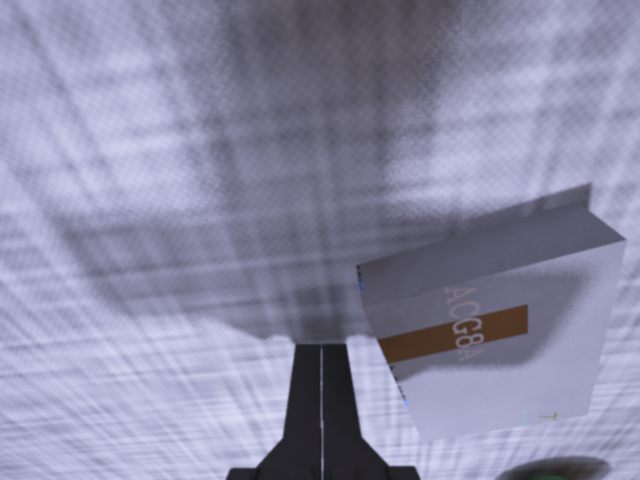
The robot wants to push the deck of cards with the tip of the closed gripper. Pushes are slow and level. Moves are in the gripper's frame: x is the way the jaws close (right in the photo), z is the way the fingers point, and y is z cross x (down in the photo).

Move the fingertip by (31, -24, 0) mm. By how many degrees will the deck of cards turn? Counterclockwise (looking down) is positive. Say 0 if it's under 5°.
-23

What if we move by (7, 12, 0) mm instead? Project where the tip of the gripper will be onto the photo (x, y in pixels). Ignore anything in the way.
(339, 376)

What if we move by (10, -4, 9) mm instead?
(345, 332)

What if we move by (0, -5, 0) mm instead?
(321, 350)

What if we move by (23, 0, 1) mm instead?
(381, 354)

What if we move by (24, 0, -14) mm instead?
(393, 393)
